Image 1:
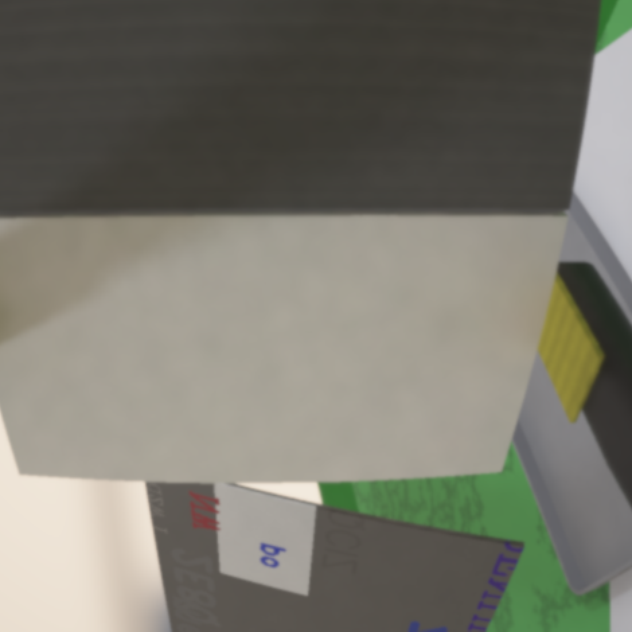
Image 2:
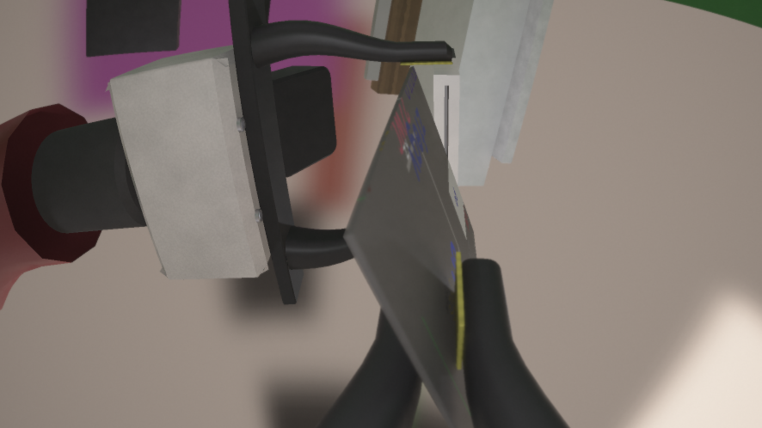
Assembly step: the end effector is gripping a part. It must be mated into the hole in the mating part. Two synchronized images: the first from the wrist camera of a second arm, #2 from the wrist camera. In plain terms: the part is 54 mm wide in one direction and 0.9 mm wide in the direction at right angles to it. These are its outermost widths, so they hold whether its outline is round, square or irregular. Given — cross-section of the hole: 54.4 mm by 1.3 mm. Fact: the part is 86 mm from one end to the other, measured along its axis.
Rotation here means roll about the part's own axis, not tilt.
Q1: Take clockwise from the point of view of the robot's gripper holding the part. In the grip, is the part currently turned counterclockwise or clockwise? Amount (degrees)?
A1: 19 degrees counterclockwise
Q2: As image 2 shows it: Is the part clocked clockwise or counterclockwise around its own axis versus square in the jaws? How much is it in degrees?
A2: 19 degrees counterclockwise
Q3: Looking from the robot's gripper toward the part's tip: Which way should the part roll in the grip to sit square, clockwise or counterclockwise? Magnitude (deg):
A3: 19 degrees clockwise
